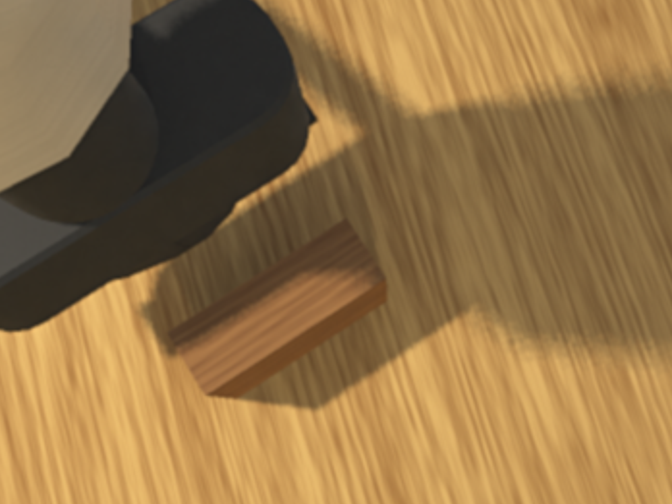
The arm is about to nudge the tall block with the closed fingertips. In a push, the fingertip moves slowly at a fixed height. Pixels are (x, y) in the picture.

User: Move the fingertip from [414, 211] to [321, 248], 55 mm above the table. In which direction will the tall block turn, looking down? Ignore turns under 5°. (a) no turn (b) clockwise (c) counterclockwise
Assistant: c
